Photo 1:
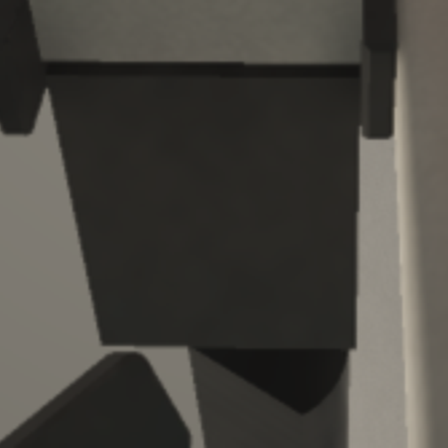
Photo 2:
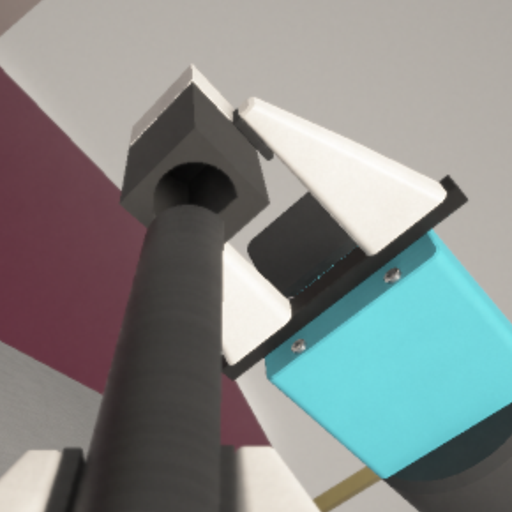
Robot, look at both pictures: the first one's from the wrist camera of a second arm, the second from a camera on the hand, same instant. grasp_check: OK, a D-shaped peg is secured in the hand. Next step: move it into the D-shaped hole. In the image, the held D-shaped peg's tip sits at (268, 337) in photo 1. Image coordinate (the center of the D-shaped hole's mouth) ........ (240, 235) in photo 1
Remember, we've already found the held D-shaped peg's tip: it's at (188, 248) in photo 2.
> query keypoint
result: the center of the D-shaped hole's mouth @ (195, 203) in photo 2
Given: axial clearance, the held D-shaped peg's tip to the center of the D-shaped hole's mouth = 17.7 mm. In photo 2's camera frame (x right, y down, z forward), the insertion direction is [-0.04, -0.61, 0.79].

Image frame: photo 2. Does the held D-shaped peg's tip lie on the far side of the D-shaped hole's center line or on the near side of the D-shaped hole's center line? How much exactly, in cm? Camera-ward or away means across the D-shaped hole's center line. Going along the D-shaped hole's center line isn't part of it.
Far side, 0.2 cm

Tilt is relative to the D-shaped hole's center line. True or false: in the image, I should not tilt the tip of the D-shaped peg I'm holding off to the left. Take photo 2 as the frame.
False

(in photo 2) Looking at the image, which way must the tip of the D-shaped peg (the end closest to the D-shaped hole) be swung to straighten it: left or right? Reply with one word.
left

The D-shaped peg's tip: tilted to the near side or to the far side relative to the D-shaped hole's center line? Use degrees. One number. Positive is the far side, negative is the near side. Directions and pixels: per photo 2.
4

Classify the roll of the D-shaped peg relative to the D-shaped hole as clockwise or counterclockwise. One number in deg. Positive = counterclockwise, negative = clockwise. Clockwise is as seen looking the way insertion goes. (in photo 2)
29

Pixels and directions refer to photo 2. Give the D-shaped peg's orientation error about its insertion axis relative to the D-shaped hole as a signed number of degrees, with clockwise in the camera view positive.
-29°

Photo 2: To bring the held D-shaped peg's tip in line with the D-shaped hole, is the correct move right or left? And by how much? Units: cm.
Right, 0.2 cm
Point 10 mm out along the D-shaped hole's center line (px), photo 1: (245, 294)
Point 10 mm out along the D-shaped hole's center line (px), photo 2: (195, 223)
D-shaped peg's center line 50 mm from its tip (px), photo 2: (170, 394)
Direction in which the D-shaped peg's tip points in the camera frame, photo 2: [0.02, -0.56, 0.83]
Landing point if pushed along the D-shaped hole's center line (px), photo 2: (187, 210)
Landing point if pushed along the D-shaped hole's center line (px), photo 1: (262, 236)

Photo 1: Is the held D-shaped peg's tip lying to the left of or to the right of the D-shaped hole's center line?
Right

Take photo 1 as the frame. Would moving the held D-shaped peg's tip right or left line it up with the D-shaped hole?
Left
